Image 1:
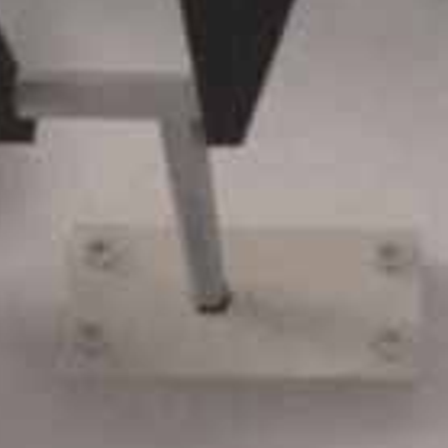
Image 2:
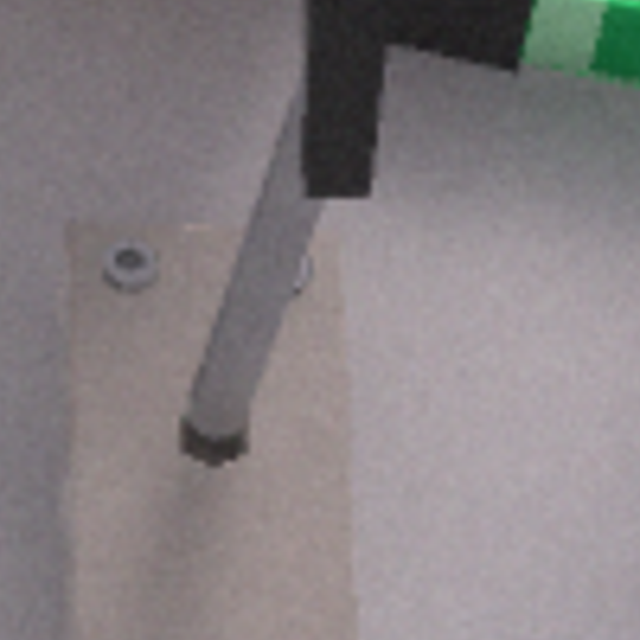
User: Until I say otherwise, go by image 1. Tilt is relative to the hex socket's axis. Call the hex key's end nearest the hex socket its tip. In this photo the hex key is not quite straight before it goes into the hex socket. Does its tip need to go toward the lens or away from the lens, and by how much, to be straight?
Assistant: Away from the lens, 6°

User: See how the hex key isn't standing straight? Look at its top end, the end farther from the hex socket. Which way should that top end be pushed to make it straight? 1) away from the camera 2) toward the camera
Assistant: 2

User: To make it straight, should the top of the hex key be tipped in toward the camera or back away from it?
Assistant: It should be tipped 6 degrees in toward the camera.
